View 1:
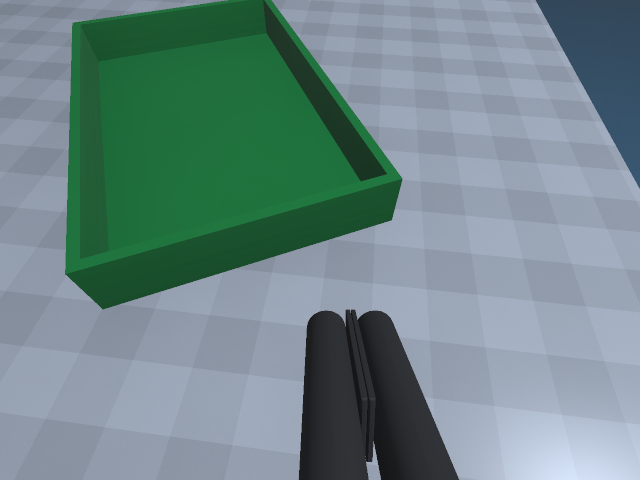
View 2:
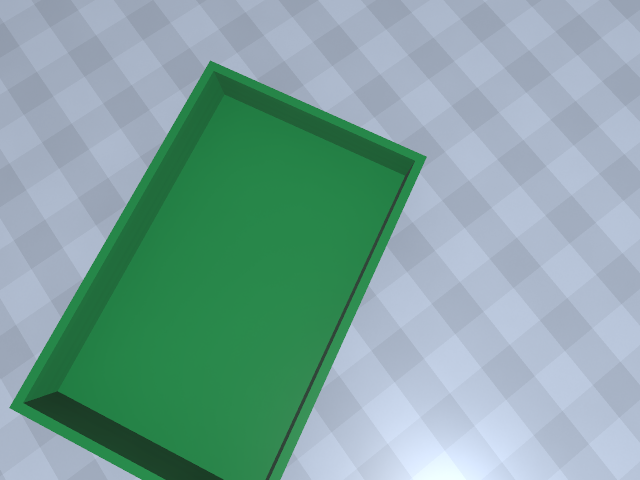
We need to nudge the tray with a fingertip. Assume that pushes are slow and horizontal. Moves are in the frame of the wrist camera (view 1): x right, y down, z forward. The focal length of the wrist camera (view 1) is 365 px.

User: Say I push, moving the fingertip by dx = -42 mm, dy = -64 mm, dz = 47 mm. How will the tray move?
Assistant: It slides along with almost no turn.
